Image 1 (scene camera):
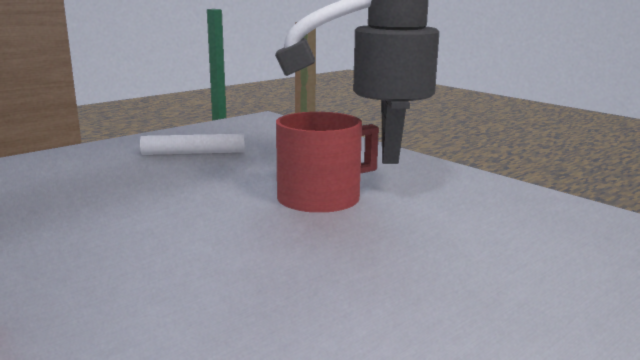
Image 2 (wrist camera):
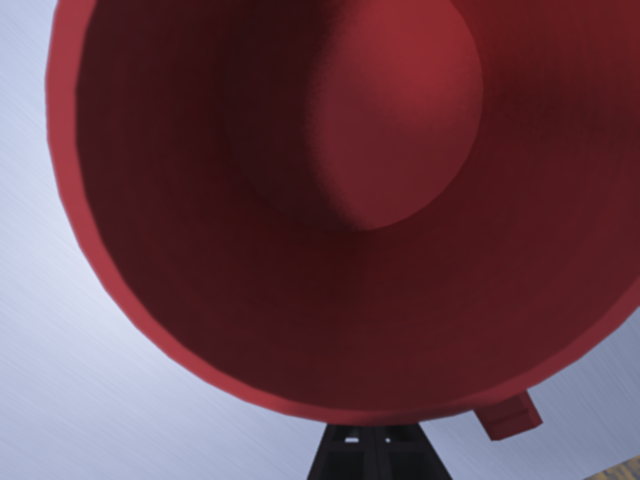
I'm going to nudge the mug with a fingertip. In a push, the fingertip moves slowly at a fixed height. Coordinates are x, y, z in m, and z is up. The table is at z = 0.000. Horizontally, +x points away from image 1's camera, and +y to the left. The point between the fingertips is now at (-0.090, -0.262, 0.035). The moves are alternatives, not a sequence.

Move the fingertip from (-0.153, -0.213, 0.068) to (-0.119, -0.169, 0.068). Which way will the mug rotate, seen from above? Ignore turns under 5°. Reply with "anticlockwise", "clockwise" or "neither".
clockwise

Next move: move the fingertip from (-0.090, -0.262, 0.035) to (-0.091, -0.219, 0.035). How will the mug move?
It slides along with almost no turn.

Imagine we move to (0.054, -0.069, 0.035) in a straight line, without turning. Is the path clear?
No.
